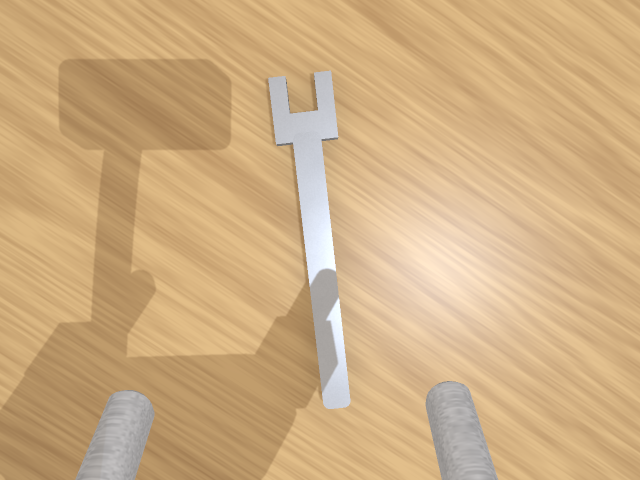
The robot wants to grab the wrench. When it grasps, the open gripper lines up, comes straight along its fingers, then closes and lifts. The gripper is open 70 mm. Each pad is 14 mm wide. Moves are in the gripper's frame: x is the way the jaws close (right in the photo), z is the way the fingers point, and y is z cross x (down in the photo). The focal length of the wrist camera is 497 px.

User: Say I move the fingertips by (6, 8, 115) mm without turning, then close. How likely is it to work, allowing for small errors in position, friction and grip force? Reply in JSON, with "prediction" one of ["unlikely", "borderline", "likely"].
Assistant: {"prediction": "unlikely"}

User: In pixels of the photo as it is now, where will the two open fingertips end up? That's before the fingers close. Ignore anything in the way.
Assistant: (238, 205) and (390, 200)

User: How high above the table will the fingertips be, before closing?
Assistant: 8 mm
